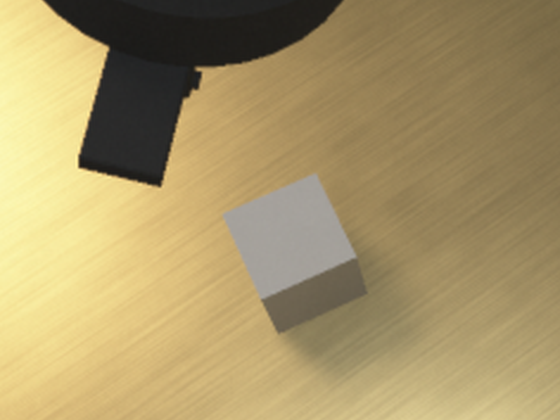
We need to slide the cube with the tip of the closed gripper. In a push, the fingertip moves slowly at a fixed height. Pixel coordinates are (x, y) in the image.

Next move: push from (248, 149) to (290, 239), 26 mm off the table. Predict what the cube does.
It slides along with almost no turn.
